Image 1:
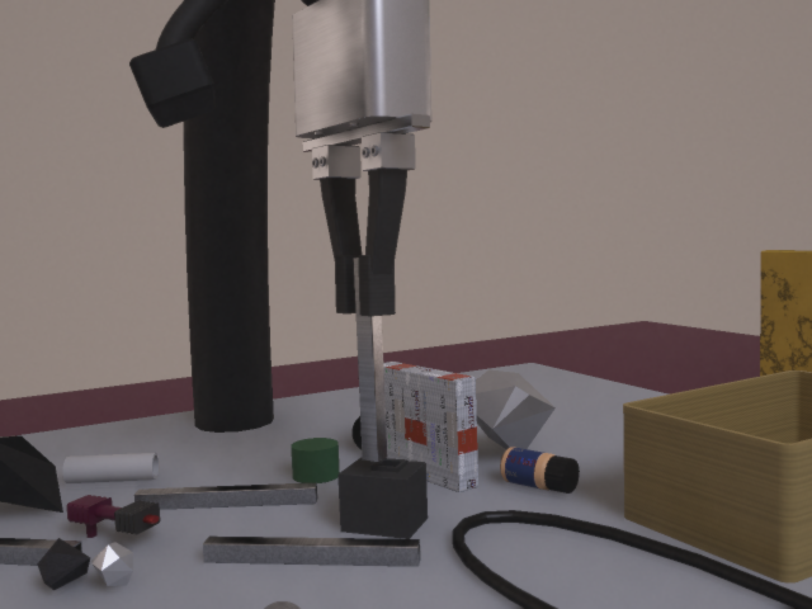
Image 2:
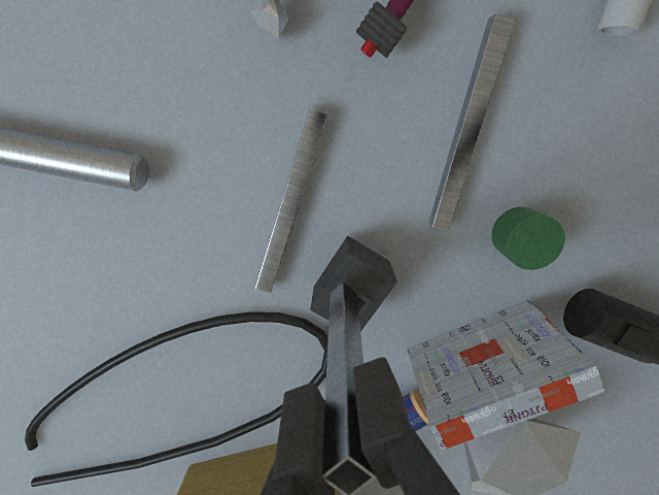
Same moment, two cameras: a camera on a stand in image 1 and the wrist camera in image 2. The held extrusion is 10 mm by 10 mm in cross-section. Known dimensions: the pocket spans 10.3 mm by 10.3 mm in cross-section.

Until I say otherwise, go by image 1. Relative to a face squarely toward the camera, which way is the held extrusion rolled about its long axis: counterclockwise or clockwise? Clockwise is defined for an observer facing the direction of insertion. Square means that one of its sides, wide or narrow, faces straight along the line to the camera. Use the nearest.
clockwise

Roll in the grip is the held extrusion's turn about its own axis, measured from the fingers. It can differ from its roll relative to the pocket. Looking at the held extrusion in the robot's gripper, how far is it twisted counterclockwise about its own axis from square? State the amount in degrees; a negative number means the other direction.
24

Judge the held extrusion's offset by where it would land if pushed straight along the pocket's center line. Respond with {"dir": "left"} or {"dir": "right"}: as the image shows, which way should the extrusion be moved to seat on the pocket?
{"dir": "right"}

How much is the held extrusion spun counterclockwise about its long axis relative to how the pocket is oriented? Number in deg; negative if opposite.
-11

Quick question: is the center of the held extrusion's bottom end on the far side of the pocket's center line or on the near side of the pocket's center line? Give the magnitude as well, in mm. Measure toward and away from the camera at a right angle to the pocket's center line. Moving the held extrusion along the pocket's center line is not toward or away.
6.4 mm to the near side

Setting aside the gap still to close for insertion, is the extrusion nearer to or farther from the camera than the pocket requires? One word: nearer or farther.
nearer
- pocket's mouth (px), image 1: (389, 462)
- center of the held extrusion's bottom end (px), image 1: (374, 458)
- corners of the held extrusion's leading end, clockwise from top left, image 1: (361, 459), (372, 454), (387, 456), (377, 461)
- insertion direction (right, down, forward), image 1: [0.04, 0.99, 0.10]
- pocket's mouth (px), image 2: (352, 305)
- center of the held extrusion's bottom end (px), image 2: (343, 294)
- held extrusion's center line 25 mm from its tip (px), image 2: (344, 318)
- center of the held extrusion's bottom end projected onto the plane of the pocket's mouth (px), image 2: (343, 290)
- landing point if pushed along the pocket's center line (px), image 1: (375, 467)

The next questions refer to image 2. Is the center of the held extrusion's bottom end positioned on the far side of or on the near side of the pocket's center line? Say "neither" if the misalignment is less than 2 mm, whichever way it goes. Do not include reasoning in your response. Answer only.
near side
